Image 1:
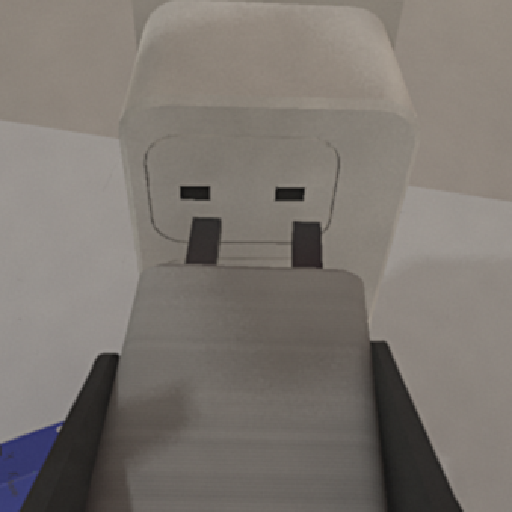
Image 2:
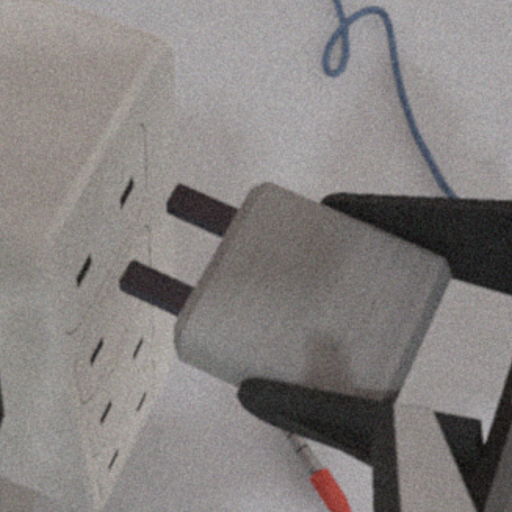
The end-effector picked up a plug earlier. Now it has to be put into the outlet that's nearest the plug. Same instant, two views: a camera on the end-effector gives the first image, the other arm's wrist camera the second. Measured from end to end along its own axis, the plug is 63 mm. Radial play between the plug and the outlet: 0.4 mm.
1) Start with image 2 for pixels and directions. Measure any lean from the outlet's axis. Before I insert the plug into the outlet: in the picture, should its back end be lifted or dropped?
Lifted

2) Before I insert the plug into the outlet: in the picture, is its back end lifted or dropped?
Dropped

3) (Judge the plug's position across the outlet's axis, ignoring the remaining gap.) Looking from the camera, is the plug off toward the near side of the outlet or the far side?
Far side

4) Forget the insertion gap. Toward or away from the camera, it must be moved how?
Toward the camera

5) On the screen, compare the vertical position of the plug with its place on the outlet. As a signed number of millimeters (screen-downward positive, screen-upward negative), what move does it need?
+2.5 mm

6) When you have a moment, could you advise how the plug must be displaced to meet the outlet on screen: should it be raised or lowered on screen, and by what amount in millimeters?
Lowered, 2.5 mm

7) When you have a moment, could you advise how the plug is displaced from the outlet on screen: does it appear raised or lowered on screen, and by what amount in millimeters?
Raised, 2.5 mm
